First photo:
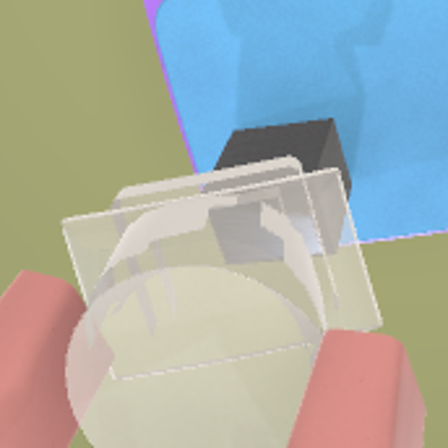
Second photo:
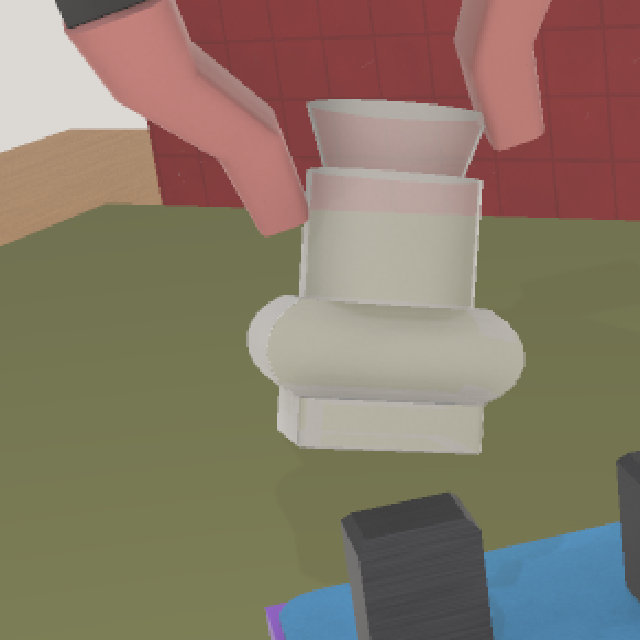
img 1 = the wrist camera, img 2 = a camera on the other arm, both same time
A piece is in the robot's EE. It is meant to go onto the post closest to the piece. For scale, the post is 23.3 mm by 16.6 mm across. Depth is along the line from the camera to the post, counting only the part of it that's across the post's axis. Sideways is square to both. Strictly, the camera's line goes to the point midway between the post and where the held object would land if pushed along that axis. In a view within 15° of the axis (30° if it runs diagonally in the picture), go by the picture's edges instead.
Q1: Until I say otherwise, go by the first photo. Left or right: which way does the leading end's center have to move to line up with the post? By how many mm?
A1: 5.8 mm right

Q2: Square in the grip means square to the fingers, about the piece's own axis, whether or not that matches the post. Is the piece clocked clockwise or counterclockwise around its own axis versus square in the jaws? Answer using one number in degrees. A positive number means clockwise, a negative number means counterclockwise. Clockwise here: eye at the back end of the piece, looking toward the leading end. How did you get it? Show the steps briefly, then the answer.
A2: Across its leading end, its midline runs from (138, 261) to (317, 226)
Square in the fingers, that would run from (134, 242) to (320, 244)
So it's rolled about 12° counterclockwise
Final answer: -12

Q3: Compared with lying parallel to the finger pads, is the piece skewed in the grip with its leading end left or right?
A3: left

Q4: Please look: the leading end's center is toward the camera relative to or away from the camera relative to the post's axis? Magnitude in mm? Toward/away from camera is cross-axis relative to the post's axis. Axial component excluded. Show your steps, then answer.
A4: The first photo: leading end at (227, 245), post at (266, 230)
The second photo: leading end at (376, 441), post at (408, 515)
Let g be the gap along the axis, d the offset away from the first photo's camera, and s the offset to the right in the first photo
s ≈ -5.8 mm
In the first photo it looks 5.3 mm out along the axis: 0.57 g + 0.82 d + 0.02 s = 5.3
In the second photo it looks 14.5 mm out along the axis: 0.9 g - 0.4 d - 0.18 s = 14.5
Solving: g = 13.7 mm, d = -2.9 mm
Final answer: 2.9 mm toward

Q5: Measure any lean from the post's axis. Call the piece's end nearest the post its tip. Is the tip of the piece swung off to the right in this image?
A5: No.

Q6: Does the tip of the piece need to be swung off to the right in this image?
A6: Yes.

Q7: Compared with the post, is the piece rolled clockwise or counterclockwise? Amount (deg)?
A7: 0°

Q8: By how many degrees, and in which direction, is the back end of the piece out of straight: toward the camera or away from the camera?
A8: 19°, toward the camera

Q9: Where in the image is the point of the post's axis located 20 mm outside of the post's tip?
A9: (245, 290)

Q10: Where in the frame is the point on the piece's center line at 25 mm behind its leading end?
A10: (218, 292)

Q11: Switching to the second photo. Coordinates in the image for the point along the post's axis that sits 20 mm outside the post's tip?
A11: (395, 417)

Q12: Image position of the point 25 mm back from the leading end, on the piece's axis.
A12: (384, 308)

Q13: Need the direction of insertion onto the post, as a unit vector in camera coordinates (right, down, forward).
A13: [0.12, 0.93, 0.36]

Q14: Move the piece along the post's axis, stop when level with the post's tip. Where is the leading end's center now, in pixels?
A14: (385, 506)

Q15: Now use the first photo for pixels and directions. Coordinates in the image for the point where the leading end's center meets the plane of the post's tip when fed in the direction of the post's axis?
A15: (242, 206)

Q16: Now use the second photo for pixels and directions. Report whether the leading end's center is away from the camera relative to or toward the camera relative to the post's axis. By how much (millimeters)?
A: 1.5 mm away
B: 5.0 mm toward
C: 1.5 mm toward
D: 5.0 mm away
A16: D

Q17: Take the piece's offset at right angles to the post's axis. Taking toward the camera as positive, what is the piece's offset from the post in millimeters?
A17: -5.0 mm
